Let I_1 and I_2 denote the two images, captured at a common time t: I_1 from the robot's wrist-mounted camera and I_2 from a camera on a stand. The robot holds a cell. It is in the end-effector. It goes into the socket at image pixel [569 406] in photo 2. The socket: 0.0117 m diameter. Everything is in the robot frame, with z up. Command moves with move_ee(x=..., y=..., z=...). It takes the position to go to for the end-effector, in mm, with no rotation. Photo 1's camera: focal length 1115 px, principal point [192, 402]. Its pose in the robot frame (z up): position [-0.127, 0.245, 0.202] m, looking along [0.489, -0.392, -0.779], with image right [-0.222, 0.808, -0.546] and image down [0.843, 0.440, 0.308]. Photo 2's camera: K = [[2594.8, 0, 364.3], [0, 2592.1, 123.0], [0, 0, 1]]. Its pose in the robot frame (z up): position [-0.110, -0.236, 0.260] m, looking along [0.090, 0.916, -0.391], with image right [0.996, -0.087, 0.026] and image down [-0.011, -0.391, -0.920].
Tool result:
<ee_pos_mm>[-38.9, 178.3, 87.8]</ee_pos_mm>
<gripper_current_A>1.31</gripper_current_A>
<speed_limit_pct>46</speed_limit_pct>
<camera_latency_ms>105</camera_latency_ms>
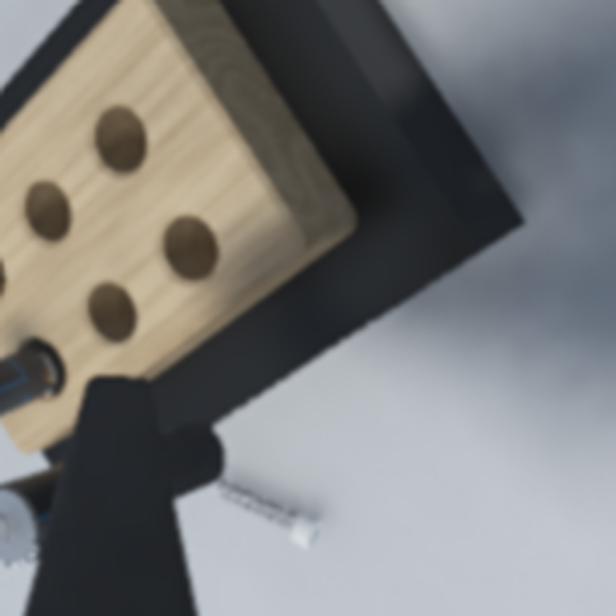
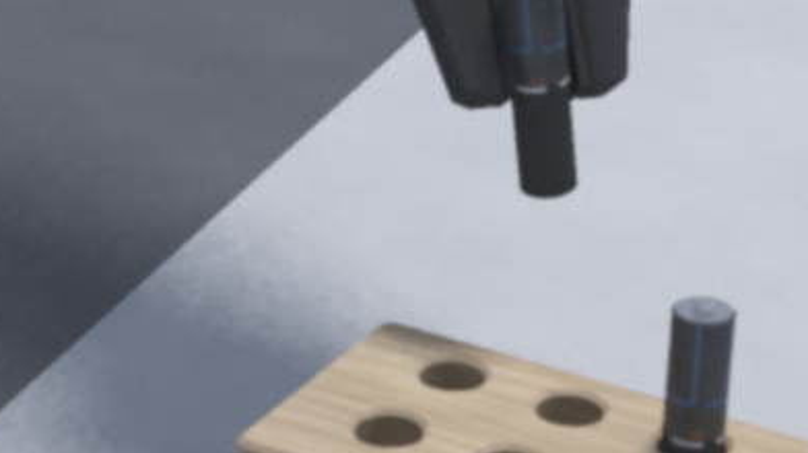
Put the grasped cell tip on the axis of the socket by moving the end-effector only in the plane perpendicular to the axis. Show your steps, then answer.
Now at [-38.9, 178.3, 87.8]
Move by [-0.8, -36.9, 0.0]
x: -38.9 - 0.8 = -39.7
y: 178.3 - 36.9 = 141.4
z: 87.8 + 0.0 = 87.8
Answer: move_ee(x=-39.7, y=141.4, z=87.8)
